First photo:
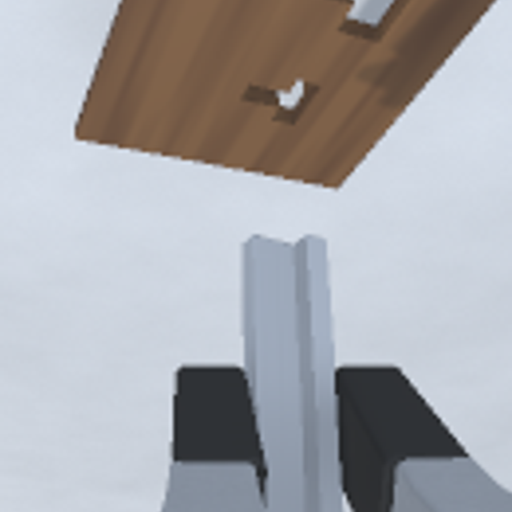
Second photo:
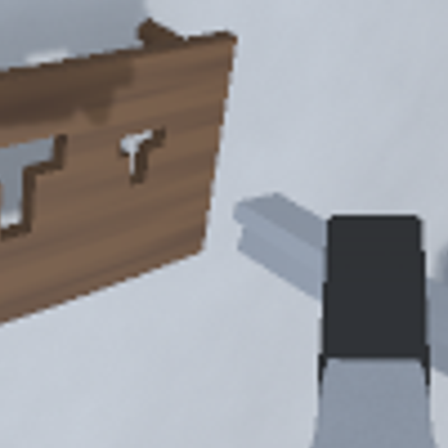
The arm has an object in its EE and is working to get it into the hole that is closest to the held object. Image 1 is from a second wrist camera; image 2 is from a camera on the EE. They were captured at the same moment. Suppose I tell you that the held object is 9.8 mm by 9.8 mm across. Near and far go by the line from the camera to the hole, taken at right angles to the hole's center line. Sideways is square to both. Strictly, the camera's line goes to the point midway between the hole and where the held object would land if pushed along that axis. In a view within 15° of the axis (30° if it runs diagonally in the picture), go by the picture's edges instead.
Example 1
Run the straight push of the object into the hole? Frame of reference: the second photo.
No. Twist the object 8° counterclockwise, as seen from its rear end. Shift the object 1.2 mm down in the image and 1.8 mm closer to the camera. Then guide it straight in.
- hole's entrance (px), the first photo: (276, 99)
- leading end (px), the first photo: (277, 244)
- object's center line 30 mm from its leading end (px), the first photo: (285, 451)
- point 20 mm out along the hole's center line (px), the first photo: (282, 209)
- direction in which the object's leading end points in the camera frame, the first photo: [0.00, -0.86, 0.51]
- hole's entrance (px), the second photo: (140, 159)
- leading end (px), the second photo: (248, 221)
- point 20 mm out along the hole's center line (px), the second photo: (220, 211)
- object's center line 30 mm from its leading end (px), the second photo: (396, 309)
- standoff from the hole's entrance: 24.4 mm
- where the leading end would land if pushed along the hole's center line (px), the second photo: (149, 157)
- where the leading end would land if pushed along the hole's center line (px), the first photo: (270, 107)
